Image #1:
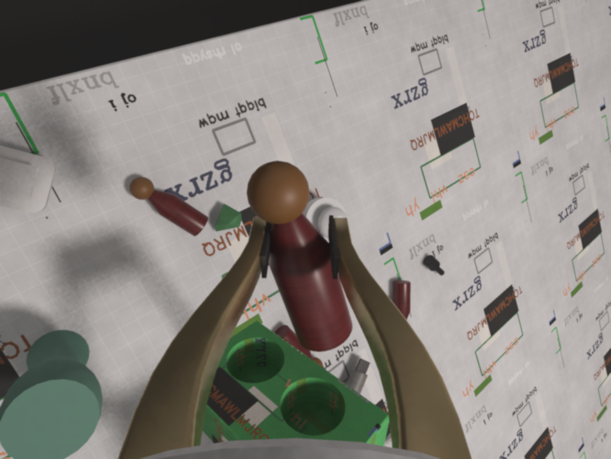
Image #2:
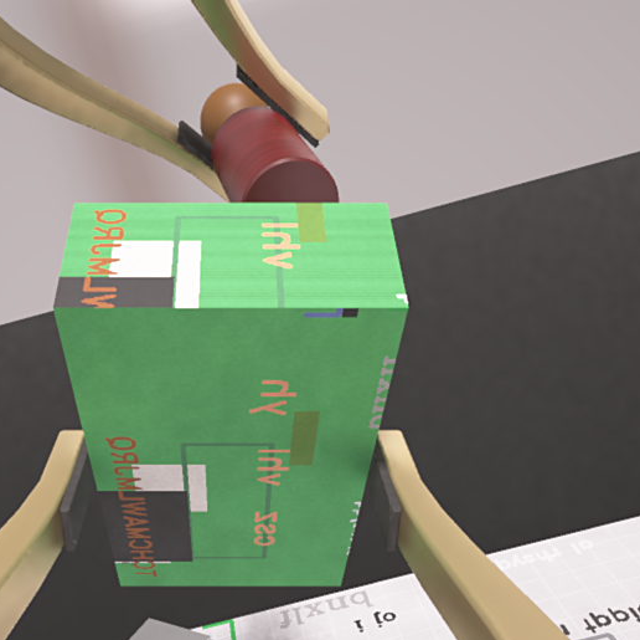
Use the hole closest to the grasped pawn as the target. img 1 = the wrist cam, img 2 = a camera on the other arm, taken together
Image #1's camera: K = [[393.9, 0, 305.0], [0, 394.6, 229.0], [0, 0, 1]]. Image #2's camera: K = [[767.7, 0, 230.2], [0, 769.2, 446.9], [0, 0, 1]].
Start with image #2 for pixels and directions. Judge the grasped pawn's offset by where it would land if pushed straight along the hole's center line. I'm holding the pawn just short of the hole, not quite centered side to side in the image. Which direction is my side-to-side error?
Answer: Rightward.

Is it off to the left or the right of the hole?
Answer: right

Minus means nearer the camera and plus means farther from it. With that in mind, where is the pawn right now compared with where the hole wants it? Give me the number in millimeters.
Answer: +1.6 mm

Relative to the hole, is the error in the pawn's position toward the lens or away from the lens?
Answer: Away from the lens

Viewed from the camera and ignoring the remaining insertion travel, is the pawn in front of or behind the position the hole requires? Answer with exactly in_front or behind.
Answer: behind

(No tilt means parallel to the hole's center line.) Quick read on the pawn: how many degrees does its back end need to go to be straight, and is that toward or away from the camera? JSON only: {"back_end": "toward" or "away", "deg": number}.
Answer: {"back_end": "toward", "deg": 12}

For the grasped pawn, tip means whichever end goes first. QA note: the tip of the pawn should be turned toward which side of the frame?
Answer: Left

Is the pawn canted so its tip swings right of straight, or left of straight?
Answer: Right

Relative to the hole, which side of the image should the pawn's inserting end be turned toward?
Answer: Left
